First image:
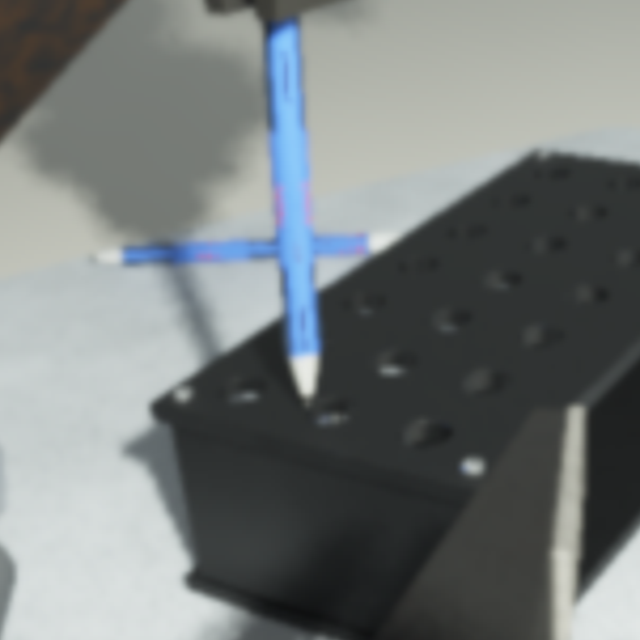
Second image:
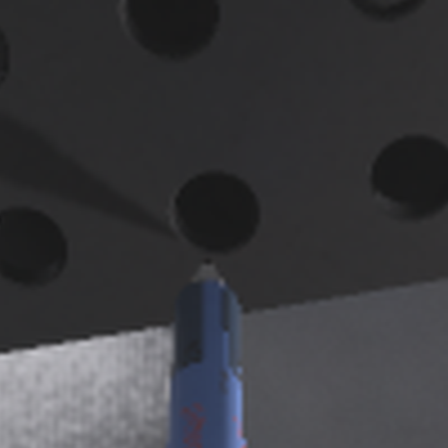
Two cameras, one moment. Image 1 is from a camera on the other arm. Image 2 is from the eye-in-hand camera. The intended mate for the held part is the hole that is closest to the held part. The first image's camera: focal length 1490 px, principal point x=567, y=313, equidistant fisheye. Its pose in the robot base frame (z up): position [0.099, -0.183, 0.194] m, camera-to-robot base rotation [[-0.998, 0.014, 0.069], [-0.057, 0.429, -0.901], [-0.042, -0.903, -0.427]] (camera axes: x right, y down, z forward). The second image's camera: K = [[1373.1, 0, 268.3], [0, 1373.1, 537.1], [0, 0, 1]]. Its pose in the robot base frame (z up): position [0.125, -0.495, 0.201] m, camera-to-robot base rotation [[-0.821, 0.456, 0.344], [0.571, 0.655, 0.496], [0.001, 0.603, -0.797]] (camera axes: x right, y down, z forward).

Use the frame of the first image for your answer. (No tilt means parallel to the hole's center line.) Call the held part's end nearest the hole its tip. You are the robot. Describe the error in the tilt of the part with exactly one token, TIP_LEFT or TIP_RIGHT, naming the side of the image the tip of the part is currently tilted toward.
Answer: TIP_LEFT

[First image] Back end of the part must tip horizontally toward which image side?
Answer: Left

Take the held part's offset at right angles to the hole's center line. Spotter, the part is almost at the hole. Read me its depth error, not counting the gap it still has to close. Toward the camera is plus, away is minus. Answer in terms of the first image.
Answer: +2 mm
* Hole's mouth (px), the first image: x=329, y=409
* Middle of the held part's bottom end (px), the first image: x=308, y=406
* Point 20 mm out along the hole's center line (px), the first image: x=318, y=321
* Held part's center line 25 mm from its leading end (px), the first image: x=298, y=293
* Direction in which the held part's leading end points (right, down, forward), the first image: [0.00, 0.91, 0.42]
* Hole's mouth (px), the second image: x=214, y=213
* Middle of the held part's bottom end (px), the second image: x=207, y=261
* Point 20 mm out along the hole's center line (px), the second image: x=208, y=292
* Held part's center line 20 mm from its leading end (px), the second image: x=206, y=338
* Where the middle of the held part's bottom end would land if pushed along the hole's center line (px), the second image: x=208, y=251
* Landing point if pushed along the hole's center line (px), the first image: x=309, y=417
